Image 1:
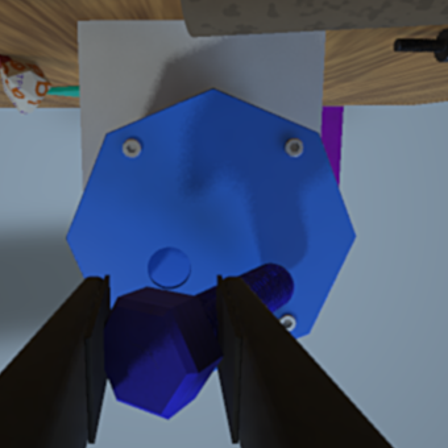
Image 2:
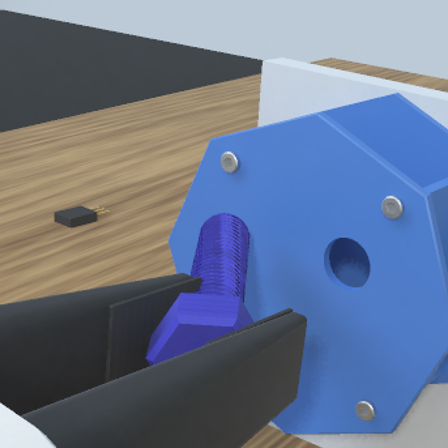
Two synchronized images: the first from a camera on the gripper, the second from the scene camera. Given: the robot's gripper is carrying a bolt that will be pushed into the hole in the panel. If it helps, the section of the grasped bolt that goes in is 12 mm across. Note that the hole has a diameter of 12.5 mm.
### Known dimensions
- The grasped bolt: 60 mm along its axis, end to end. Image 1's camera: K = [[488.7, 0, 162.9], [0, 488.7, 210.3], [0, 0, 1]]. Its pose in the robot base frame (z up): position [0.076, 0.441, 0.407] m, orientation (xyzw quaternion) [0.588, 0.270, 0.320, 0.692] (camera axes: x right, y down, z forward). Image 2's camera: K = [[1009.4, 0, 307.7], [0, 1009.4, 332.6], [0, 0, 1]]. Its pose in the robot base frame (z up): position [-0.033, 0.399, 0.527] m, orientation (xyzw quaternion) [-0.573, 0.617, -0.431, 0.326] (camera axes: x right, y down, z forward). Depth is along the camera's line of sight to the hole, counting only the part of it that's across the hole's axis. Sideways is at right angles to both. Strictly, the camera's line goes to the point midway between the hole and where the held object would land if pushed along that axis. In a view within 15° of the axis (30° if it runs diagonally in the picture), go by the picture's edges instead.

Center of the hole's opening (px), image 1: [169, 268]
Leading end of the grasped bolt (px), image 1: [273, 284]
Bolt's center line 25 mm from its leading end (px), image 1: [232, 307]
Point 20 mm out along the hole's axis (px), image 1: [171, 291]
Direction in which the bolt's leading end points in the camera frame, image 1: [0.56, -0.08, 0.83]
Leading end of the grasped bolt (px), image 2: [224, 235]
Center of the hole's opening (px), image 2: [346, 264]
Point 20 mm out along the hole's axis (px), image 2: [298, 287]
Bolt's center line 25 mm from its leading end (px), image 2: [217, 281]
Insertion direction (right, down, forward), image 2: [0.55, -0.30, 0.78]
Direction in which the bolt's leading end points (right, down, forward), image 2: [-0.01, -0.47, 0.88]
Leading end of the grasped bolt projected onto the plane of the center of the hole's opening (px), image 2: [249, 226]
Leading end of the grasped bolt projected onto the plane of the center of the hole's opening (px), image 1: [265, 273]
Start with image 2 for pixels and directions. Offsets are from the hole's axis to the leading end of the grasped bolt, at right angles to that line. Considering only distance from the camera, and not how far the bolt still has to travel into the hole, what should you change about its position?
Move it closer to the camera
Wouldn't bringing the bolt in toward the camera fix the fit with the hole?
Yes
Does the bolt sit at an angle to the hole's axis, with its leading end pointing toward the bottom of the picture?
No
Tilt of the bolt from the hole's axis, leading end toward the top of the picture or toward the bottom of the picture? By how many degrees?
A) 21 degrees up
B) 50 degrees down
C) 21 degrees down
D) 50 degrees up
A
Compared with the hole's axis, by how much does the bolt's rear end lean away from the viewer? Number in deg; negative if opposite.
-28
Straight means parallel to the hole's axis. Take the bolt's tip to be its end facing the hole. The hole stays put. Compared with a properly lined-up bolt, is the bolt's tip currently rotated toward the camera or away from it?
The tip is rotated 28° away from the camera.
